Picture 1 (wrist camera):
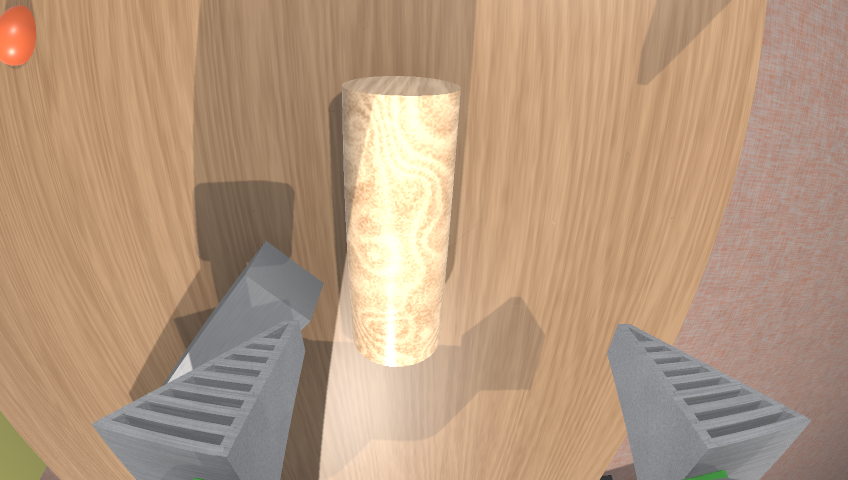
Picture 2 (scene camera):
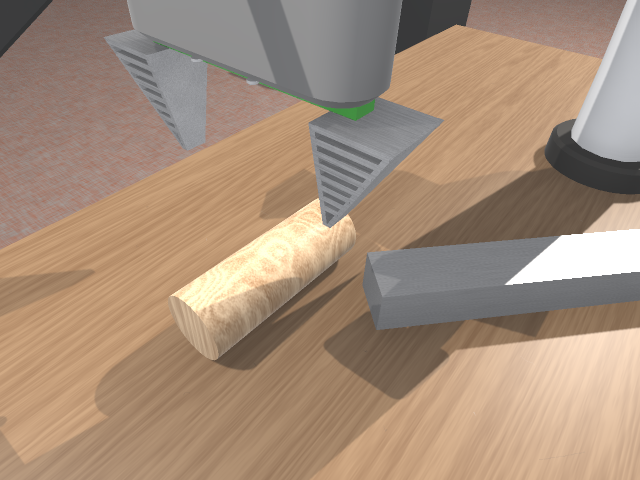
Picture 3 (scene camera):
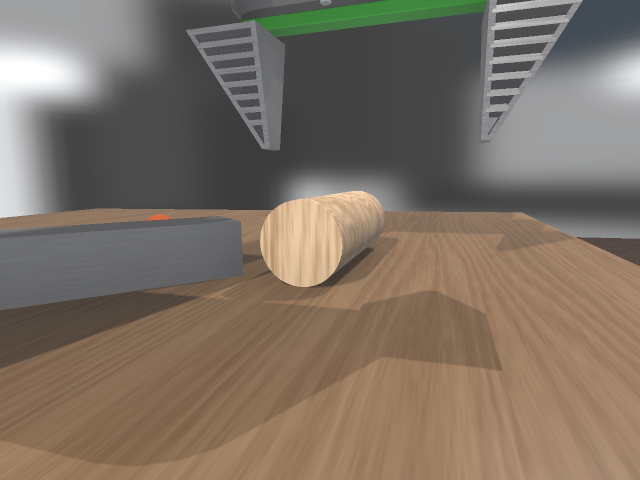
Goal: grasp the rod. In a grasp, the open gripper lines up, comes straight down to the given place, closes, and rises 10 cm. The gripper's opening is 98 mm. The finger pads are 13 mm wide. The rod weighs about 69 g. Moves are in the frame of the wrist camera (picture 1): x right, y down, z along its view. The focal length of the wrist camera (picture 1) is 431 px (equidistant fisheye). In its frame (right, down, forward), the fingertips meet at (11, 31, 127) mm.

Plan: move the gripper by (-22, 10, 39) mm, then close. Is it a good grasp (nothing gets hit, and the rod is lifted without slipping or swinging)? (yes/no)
no

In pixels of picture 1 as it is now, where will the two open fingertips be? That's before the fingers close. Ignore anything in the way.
(278, 336) and (521, 344)

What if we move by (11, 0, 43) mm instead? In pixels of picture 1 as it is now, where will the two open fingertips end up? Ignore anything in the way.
(357, 314) and (593, 315)

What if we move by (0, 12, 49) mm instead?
(334, 339) and (563, 342)

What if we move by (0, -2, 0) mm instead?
(301, 328) and (612, 331)

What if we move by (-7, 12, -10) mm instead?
(272, 381) and (600, 386)

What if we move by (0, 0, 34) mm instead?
(326, 317) and (576, 320)

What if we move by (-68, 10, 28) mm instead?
(171, 336) and (404, 354)
